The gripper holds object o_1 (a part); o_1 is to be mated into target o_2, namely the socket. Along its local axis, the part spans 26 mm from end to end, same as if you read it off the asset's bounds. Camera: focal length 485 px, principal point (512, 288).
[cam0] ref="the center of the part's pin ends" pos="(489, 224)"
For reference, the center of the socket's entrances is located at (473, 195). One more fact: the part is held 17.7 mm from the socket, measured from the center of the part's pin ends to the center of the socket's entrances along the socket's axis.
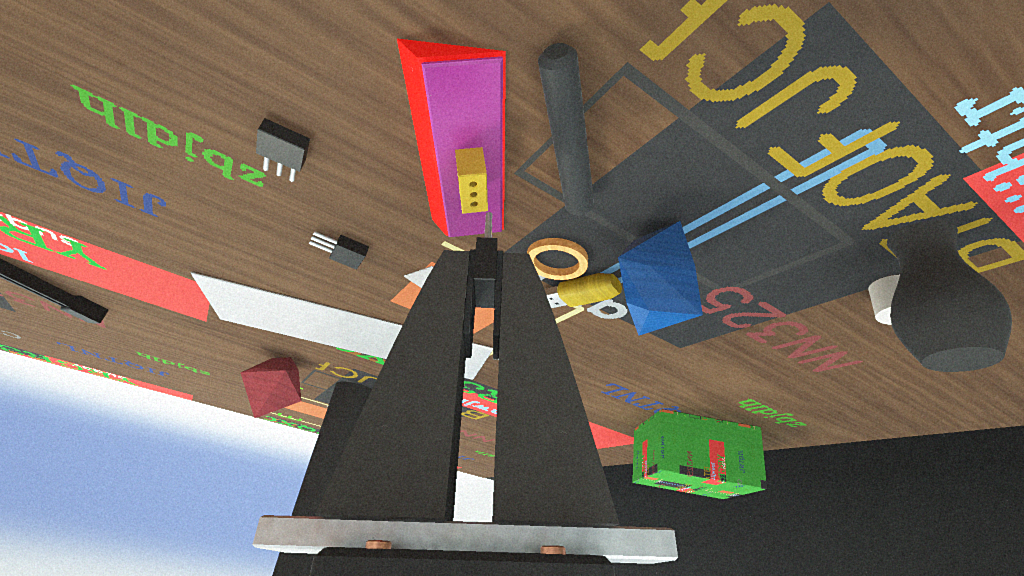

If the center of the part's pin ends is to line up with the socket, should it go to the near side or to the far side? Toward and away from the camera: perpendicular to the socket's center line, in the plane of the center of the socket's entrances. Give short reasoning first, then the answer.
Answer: Tip at (489, 224), socket at (473, 195)
Gap along the axis ≈ 17.7 mm
Pushed straight in, it lands at (482, 182)
Its miss has a component of 11.4 px to the near side
Scale that way ≈ 2.01 px/mm
Offset = 11.4 / 2.01 = 5.7 mm
=> Far side
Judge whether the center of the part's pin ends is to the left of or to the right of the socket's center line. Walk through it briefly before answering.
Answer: Tip at (489, 224), socket at (473, 195)
Gap along the axis ≈ 17.7 mm
Pushed straight in, it lands at (482, 182)
Its miss has a component of 10.4 px right
Scale that way ≈ 2.97 px/mm
Offset = 10.4 / 2.97 = 3.5 mm
=> Right
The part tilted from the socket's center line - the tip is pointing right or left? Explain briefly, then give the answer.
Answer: Tip at (489, 224)
20 mm back along its center line: (485, 278)
If it were straight, that would be at (497, 278)
The difference has a component of 11.6 px left
At about 3.41 px/mm, that's 11.6 / 3.41 = 3.4 mm
Its rear end leans asin(3.4 / 20) = 10° that way, so its tip points right
=> Right
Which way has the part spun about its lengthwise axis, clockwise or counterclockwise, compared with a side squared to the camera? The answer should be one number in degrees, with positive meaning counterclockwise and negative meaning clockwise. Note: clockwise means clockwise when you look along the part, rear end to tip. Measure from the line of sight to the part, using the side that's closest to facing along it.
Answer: 2
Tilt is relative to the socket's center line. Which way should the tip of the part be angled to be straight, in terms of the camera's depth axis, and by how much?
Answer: Toward the camera, 2°
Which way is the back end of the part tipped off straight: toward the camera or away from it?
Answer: The back end is tipped toward the camera.
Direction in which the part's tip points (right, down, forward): [0.02, -0.85, 0.53]
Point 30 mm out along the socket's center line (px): (484, 268)
